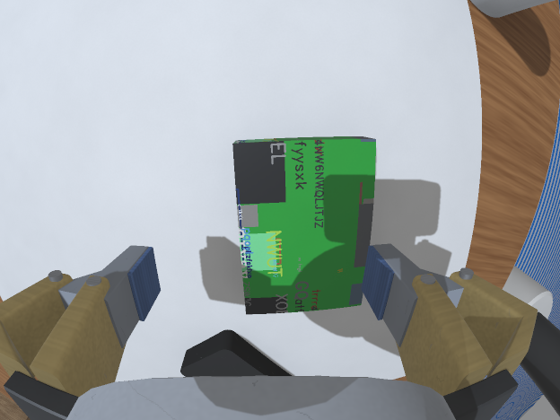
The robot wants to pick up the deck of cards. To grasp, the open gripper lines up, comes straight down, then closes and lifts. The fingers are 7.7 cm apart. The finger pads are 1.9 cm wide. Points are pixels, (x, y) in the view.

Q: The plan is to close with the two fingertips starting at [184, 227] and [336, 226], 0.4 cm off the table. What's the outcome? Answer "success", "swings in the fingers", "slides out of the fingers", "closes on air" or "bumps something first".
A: bumps something first
